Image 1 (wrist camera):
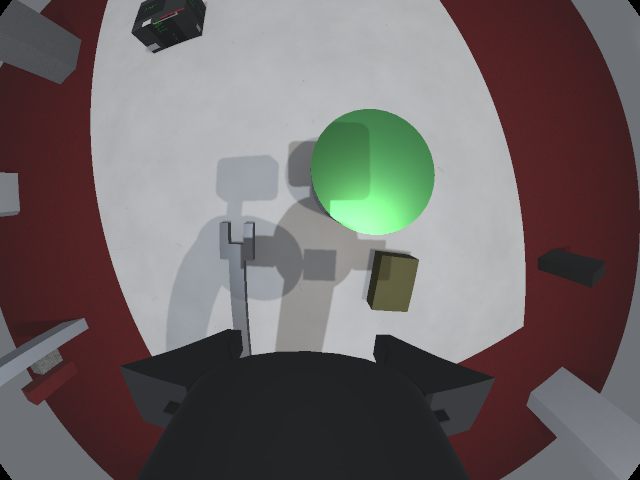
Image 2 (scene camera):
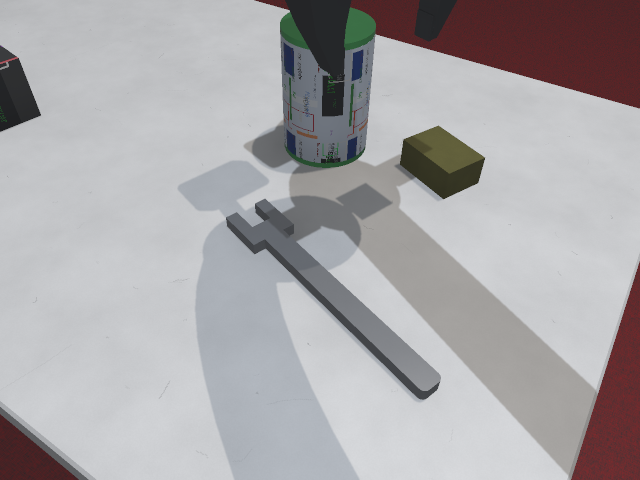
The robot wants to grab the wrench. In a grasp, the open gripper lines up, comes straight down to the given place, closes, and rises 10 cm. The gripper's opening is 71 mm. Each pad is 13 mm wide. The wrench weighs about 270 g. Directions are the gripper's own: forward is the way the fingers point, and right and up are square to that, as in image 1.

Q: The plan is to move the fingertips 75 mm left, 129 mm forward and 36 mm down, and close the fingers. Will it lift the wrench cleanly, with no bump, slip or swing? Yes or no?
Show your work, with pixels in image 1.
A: Open fingertips: (212, 301) and (273, 306)
Their height above the table: 2 mm
Way in: clear.
The fingers overlap it by 7 mm from their tips.
Width at the pads: 15 mm
Once gripped, the pads press on it head-on.
Weight: about 270 g
Center of mass: (239, 304), 1 mm horizontally from the middle of where it's gripped
The pads can hold that.
Answer: Yes

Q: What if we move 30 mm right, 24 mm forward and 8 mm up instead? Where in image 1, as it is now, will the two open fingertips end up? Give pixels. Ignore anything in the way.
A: (299, 312) and (410, 312)

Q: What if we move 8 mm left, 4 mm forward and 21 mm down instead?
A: (234, 365) and (354, 371)

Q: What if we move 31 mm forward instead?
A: (254, 316) and (363, 320)

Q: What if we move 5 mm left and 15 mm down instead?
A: (236, 360) and (362, 366)

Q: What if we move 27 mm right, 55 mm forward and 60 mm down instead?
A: (297, 369) and (380, 368)

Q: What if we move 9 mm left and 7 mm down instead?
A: (228, 349) and (356, 355)

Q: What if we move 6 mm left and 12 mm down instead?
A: (234, 356) and (360, 362)

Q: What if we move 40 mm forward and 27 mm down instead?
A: (259, 343) and (357, 347)
